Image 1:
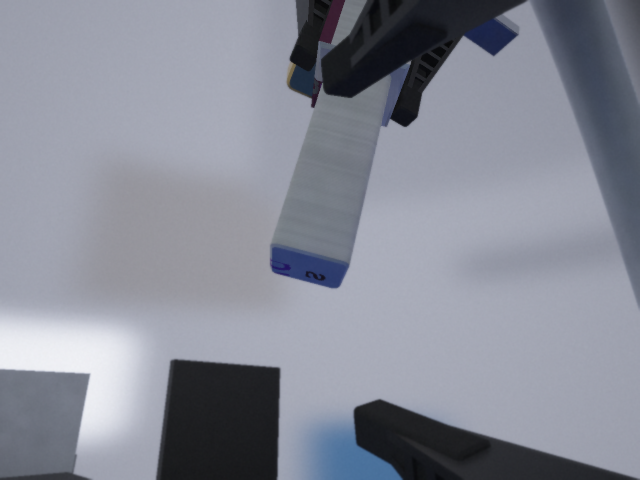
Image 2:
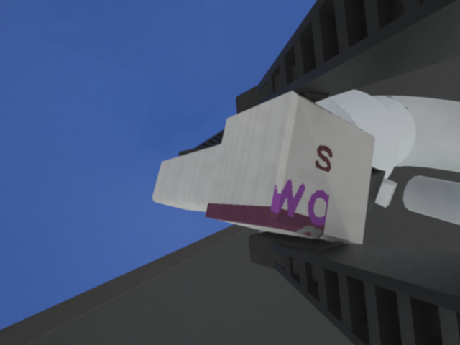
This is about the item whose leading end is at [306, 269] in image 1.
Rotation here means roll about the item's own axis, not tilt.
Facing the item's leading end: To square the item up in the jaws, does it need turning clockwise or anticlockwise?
clockwise
